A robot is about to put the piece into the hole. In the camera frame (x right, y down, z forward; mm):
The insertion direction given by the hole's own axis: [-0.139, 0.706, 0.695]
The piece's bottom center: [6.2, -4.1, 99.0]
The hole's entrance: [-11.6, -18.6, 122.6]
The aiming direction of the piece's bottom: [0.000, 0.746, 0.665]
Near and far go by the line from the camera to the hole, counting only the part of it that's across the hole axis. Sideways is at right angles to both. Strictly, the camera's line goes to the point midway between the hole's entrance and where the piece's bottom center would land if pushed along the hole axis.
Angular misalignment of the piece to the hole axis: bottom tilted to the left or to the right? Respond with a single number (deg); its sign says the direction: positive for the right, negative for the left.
8
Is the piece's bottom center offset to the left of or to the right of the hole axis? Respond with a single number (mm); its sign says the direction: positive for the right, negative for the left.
19
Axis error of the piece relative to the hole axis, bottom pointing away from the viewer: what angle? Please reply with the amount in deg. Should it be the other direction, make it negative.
-2
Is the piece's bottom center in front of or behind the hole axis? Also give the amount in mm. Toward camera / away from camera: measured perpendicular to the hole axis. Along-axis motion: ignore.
26 mm in front
